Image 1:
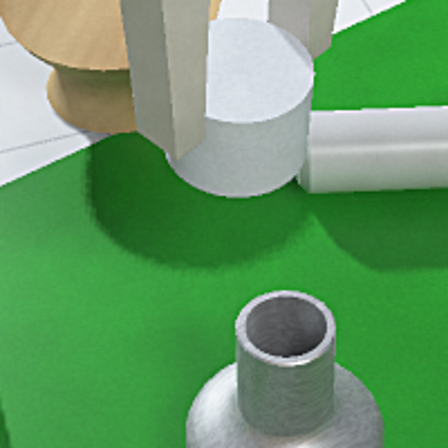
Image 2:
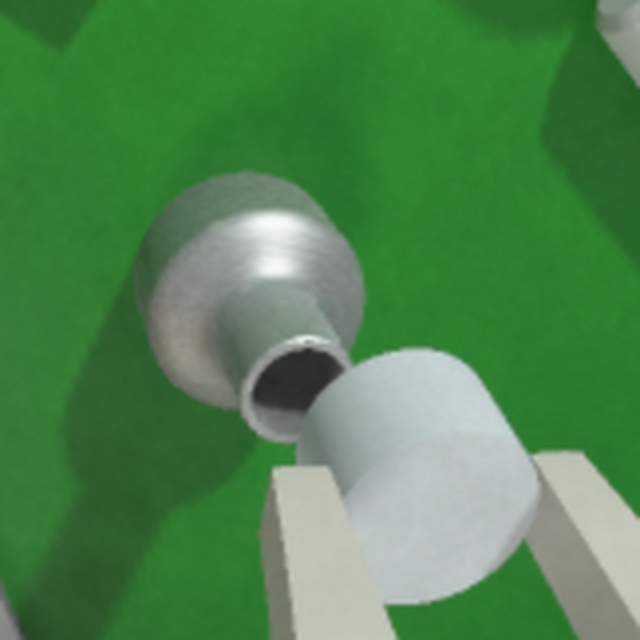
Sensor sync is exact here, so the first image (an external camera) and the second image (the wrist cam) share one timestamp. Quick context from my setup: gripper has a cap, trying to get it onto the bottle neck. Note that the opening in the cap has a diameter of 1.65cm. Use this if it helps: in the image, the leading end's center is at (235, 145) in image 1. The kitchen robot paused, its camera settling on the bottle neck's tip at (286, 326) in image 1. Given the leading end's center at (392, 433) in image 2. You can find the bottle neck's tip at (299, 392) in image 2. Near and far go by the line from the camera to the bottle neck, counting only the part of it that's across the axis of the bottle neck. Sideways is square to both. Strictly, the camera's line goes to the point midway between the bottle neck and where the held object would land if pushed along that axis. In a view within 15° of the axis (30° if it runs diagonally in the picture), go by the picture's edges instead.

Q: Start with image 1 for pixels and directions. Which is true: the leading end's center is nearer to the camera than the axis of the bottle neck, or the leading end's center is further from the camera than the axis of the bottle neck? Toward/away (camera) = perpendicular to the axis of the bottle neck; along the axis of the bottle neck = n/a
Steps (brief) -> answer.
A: Image 1: leading end at (235, 145), bottle neck at (286, 326)
Image 2: leading end at (392, 433), bottle neck at (299, 392)
Let g be the gap along the axis, d the offset away from image 1's camera, and s the offset to the right in image 1
s ≈ -7.4 mm
In image 1 it looks 25.8 mm out along the axis: 0.67 g + 0.74 d + 0.01 s = 25.8
In image 2 it looks 6.5 mm across the axis (right is positive): 0.98 d + 0.2 s = 6.5
Solving: g = 29.6 mm, d = 8.1 mm
Final answer: Further

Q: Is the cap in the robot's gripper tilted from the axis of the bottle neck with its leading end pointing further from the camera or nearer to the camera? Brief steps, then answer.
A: Leading end at (235, 145)
10 mm back along its center line: (238, 94)
If it were straight, that would be at (234, 91)
The difference has a component of 3.0 px nearer to the camera
At about 4.73 px/mm, that's 3.0 / 4.73 = 0.6 mm
Its back end leans asin(0.6 / 10) = 3° that way, so its leading end points further from the camera
Final answer: Further
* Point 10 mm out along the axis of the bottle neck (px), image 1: (286, 280)
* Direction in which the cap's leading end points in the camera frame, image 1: [-0.06, 0.62, 0.78]
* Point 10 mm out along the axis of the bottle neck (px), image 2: (319, 431)
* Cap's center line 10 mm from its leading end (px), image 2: (420, 491)
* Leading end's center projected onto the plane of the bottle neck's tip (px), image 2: (319, 314)
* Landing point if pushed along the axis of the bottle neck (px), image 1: (238, 287)

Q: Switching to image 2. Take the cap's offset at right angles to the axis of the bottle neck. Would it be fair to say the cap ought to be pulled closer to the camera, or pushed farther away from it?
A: pushed

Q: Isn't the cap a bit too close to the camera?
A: Yes
